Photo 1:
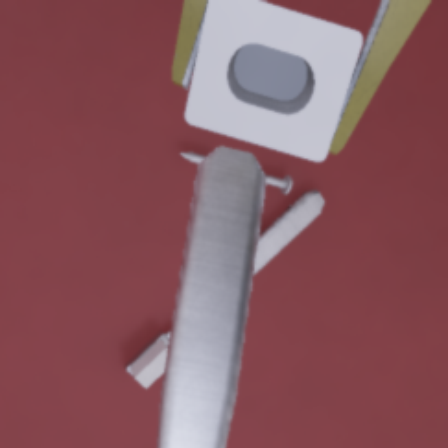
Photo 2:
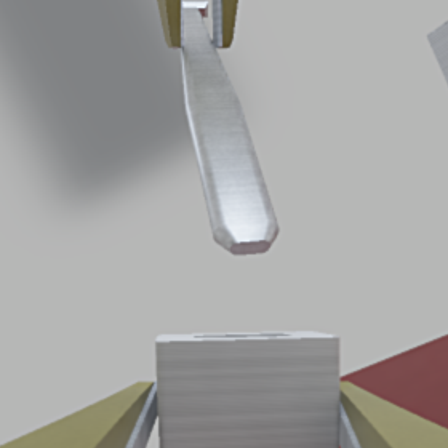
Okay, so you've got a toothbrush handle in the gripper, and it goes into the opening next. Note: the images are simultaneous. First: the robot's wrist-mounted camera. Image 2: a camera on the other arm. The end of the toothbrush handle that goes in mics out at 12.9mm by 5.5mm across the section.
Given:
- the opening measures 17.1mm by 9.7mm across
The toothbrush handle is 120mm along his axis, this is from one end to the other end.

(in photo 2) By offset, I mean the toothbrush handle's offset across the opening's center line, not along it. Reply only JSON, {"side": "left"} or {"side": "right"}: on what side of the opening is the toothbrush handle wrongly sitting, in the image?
{"side": "right"}
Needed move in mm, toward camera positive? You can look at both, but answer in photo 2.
12.3 mm
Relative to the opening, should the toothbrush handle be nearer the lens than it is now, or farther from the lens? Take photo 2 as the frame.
Nearer
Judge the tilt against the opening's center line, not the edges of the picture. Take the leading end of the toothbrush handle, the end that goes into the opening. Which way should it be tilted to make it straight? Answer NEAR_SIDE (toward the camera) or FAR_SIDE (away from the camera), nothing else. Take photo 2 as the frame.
FAR_SIDE
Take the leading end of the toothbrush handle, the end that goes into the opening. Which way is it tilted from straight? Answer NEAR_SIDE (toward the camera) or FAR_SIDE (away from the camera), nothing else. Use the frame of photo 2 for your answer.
NEAR_SIDE
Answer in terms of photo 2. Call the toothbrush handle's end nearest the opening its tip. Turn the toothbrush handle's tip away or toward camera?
away
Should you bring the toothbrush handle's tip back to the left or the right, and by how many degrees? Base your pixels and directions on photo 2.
The left, 9°
